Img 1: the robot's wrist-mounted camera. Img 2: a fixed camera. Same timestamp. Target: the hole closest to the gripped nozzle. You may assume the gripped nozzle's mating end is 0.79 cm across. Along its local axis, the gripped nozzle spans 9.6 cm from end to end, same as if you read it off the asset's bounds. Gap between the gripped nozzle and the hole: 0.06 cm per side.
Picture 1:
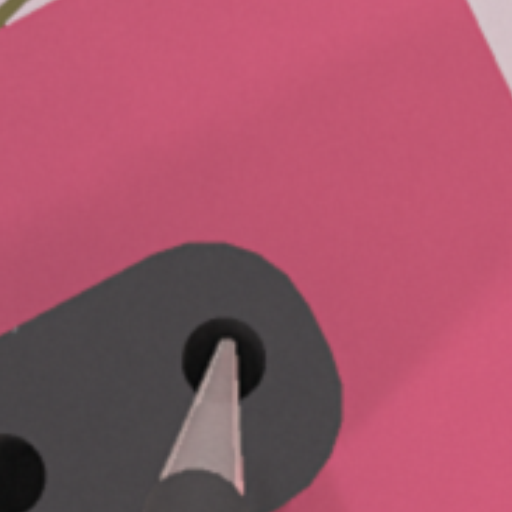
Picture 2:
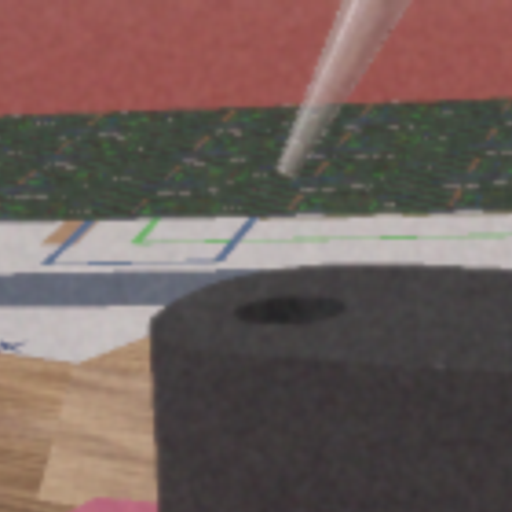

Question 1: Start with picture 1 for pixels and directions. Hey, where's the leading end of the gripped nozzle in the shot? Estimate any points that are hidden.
(227, 346)
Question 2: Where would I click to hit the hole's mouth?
(223, 360)
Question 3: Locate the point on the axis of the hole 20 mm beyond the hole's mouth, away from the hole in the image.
(230, 332)
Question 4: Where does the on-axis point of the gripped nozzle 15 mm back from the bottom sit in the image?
(213, 419)
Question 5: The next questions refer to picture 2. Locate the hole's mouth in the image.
(289, 310)
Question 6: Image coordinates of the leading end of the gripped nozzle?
(285, 174)
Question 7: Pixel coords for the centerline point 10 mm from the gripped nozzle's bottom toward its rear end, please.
(347, 54)
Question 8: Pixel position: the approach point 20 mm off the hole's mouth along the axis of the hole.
(281, 50)
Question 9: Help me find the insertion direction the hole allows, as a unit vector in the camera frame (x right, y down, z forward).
[0.08, 0.91, 0.41]
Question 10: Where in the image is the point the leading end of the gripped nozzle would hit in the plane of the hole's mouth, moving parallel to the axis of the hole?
(289, 310)
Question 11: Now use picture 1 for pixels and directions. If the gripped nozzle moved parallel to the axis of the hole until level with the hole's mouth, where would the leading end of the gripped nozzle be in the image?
(223, 360)
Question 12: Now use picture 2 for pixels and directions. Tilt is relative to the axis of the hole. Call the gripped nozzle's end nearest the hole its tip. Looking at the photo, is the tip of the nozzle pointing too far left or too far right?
It's pointing too far left.
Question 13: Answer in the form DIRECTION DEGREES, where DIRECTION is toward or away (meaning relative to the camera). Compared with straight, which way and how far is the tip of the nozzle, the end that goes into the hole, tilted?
toward 17
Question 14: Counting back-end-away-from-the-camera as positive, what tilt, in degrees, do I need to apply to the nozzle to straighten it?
-17 degrees
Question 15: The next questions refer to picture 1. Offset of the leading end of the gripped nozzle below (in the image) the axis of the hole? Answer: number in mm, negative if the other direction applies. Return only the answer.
0.0
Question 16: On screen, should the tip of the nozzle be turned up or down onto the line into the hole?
down
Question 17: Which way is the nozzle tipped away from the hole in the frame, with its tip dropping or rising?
rising
